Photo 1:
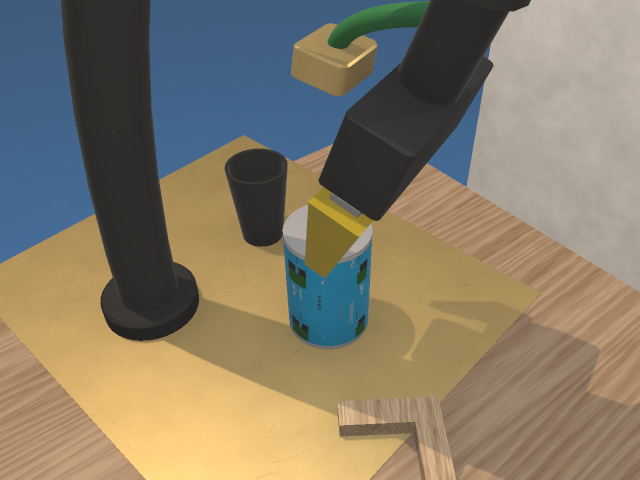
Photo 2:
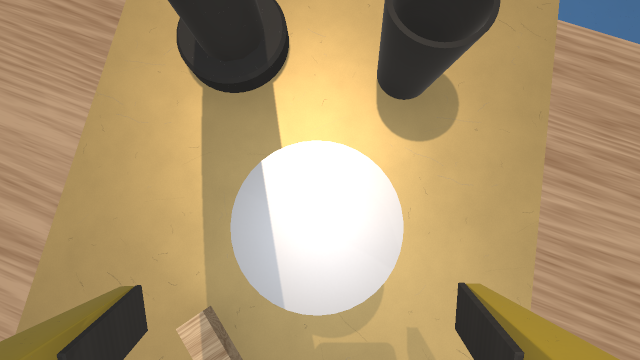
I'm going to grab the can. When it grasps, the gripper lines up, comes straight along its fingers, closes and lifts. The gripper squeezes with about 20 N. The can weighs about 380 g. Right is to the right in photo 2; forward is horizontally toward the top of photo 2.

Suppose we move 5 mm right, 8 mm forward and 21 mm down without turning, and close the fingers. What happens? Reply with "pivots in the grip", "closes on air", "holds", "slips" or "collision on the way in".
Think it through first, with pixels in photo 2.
Open fingertips: (188, 275) and (446, 273)
Their height above the table: 109 mm
Way in: clear.
The fingers overlap it by 4 mm from their tips.
They meet a corner or a slope.
That's too steep for friction to hold.
Answer: slips

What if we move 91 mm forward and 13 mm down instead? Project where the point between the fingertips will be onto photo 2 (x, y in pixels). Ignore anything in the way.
(304, 79)

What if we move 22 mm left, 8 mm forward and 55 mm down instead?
(268, 264)

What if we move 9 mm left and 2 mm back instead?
(273, 311)

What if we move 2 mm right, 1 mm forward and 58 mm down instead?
(312, 278)

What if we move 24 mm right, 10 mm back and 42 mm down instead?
(357, 308)

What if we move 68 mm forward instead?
(301, 118)

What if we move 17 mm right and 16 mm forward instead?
(347, 259)

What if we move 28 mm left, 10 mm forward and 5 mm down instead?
(226, 275)
